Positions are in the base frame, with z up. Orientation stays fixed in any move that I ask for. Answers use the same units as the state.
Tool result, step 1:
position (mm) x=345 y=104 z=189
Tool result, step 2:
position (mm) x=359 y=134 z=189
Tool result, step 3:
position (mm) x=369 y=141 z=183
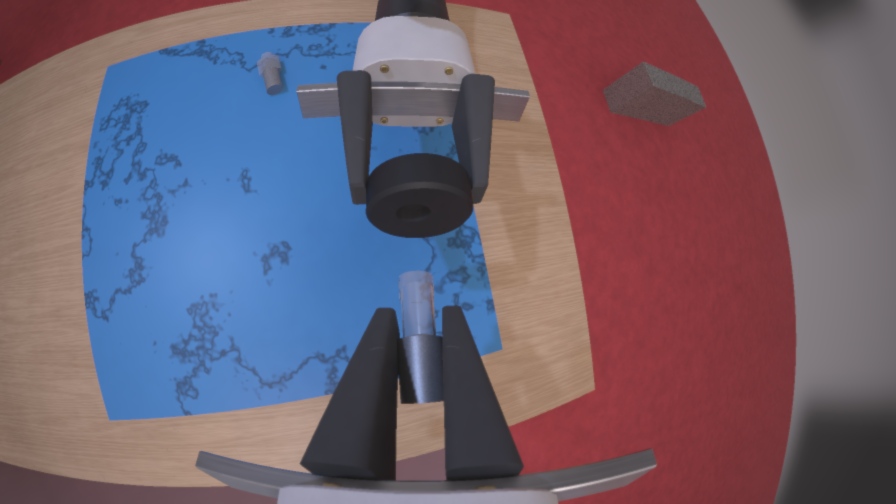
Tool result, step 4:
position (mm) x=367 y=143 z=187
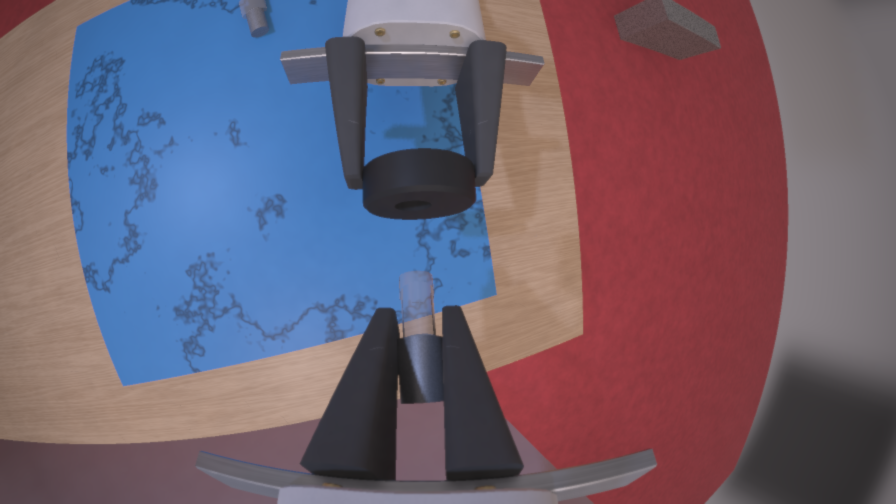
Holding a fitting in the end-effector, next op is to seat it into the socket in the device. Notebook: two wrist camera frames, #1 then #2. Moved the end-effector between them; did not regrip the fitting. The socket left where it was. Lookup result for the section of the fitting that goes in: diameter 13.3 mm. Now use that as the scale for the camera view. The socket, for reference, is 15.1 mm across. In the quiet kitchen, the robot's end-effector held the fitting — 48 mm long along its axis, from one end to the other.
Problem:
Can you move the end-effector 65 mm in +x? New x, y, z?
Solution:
x=432 y=143 z=187
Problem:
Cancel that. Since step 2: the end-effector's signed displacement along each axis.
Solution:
x=8 y=9 z=-2
